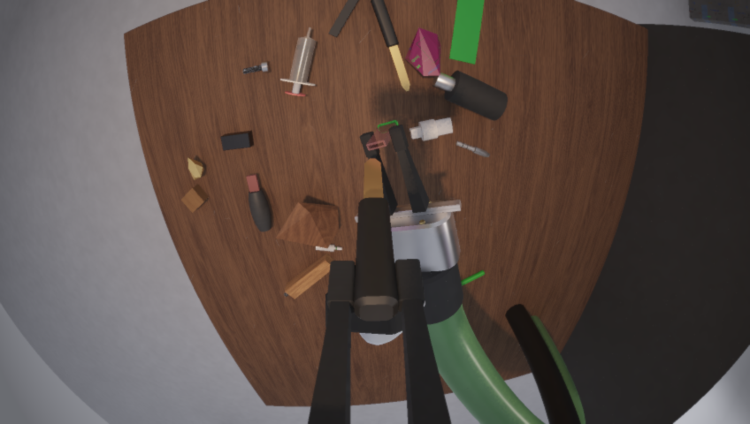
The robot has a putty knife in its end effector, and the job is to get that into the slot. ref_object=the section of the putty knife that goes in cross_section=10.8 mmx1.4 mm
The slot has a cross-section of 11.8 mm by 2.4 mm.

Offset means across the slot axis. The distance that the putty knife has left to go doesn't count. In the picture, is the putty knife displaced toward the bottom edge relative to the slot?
Yes
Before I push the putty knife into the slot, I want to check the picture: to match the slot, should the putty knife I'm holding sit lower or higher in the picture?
higher
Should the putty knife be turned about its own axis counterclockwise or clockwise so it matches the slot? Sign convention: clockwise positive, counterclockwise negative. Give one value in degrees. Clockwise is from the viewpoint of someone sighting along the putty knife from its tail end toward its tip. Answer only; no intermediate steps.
-20
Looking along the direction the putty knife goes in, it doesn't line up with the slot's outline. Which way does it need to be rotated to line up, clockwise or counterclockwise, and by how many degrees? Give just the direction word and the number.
counterclockwise 20
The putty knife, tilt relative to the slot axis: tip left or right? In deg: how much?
Left, 17°
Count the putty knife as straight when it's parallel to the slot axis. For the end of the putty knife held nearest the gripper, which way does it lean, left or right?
right
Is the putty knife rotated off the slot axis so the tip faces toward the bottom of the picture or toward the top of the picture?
Down
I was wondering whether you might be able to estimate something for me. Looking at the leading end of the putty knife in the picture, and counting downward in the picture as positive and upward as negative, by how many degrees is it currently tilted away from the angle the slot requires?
+4°
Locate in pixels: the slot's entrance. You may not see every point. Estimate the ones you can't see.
(375, 145)
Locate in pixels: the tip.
(372, 159)
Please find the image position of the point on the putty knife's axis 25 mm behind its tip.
(372, 175)
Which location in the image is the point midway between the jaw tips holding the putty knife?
(375, 266)
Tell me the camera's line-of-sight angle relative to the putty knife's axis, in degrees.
24°
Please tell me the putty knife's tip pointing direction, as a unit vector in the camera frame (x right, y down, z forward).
[-0.02, -0.56, 0.83]
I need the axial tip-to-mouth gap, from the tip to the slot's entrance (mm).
11.9 mm
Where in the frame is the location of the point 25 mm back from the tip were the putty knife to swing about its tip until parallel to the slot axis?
(361, 176)
